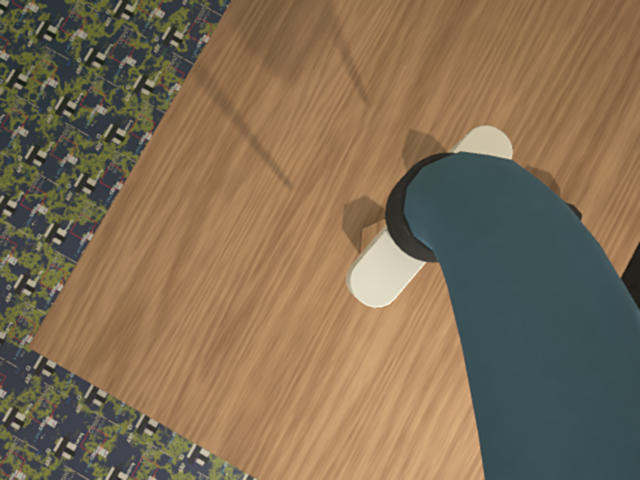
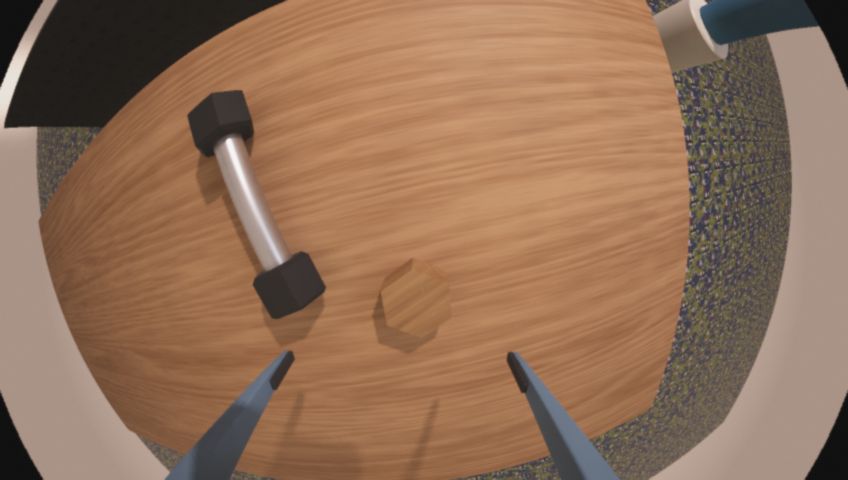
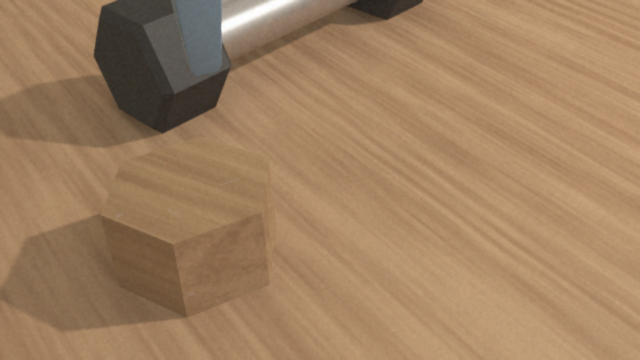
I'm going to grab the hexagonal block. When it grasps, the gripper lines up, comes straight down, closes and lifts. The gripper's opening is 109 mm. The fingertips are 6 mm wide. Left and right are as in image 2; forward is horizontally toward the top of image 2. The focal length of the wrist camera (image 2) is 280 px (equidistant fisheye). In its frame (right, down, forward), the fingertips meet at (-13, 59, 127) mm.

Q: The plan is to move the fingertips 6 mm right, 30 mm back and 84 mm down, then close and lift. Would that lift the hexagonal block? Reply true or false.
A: false
